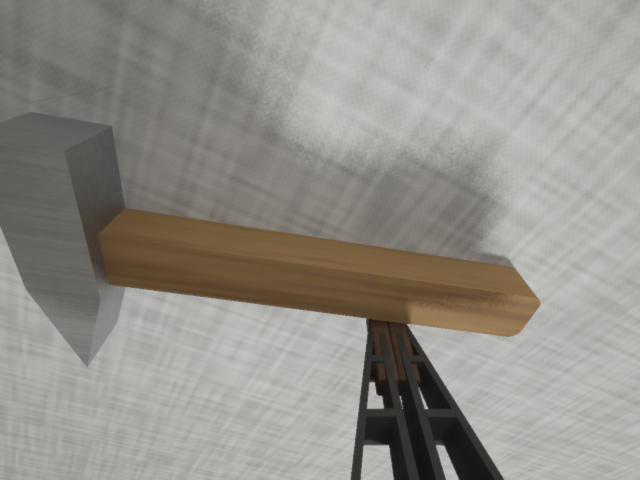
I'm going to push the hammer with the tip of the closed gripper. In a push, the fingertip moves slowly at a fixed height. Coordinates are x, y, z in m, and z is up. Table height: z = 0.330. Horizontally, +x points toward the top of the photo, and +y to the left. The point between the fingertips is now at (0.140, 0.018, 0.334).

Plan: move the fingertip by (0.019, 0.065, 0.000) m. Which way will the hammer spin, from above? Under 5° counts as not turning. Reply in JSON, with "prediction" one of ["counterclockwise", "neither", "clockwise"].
{"prediction": "neither"}
